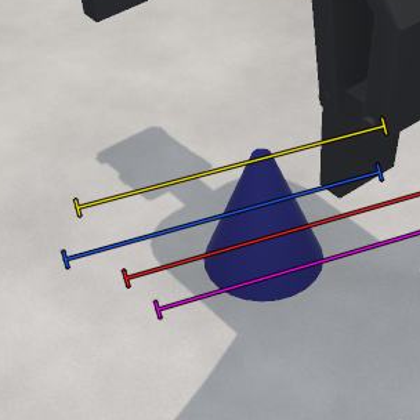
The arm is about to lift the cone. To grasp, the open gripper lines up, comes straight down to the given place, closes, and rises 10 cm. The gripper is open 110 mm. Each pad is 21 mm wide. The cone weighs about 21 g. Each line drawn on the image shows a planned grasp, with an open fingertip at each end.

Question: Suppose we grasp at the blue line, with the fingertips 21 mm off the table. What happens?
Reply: It's held firmly, and lifts cleanly.
